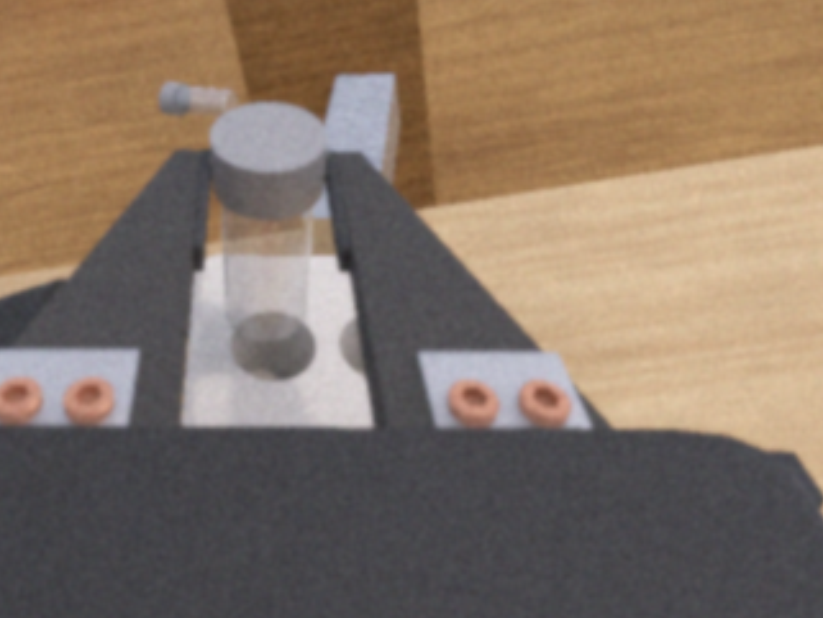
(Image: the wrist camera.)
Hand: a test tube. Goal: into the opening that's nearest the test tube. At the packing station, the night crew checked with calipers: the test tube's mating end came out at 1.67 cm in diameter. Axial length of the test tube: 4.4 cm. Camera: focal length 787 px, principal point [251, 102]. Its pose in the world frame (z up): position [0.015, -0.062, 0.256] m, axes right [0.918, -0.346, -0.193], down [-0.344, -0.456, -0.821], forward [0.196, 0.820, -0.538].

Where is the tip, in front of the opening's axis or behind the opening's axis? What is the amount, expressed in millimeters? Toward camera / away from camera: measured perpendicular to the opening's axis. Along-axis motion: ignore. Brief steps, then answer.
Tip at [265, 311], opening at [273, 344]
Gap along the axis ≈ 10.5 mm
Pushed straight in, it lands at [264, 345]
Its miss has a component of 1.4 px toward the viewer
Scale that way ≈ 3.85 px/mm
Offset = 1.4 / 3.85 = 0.4 mm
Answer: 0.4 mm in front

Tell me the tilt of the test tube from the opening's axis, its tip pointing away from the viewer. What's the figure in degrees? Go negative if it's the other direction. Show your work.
If it were straight, the test tube would be seen about 42° from end-on
It's seen about 42° from end-on
Its tail end leans 42 - 42 = 0°
Answer: 0

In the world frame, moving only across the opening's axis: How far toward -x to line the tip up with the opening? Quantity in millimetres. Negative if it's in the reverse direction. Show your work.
Move to the right ≈ 1.8 mm, along [0.90, -0.39, -0.21]
Move away from the viewer ≈ 0.4 mm, along [0.40, 0.92, -0.01]
x: 1.8 × 0.9 + 0.4 × 0.4 = 1.8 mm
Answer: -1.8

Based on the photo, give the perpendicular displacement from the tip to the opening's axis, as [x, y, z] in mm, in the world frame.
[1.8, -0.4, -0.4]

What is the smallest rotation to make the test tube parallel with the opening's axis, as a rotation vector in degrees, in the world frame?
[0, 1, 0]

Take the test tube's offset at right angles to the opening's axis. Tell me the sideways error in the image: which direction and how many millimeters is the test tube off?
Left, 1.8 mm

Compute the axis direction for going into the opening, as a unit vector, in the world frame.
[-0.19, 0.08, -0.98]

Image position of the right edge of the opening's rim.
[316, 347]

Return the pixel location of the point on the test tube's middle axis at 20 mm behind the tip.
[266, 238]

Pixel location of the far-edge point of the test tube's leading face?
[267, 283]

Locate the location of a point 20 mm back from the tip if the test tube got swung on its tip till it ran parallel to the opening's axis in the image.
[268, 237]
